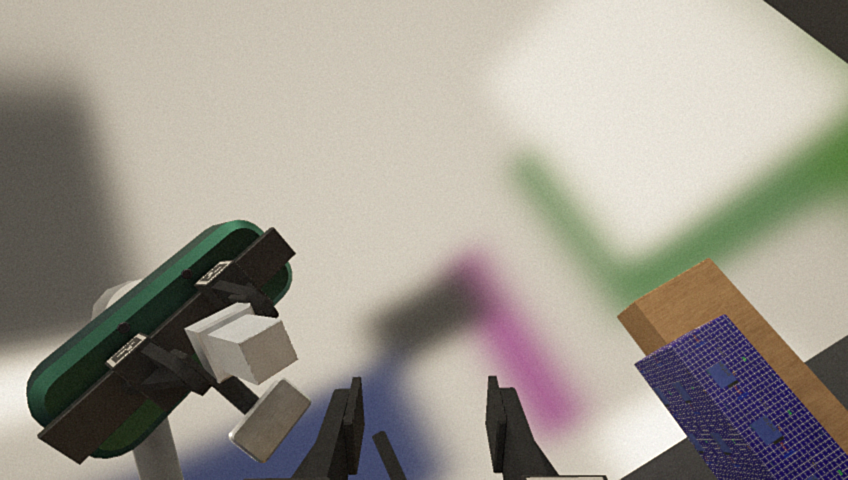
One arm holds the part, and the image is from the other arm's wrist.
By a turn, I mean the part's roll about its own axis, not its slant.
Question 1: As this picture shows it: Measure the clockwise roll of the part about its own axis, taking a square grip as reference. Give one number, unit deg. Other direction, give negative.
19

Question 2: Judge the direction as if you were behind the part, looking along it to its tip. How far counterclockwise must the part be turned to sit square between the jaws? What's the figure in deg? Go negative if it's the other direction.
-19

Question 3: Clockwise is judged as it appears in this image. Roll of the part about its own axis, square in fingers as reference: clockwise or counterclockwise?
clockwise
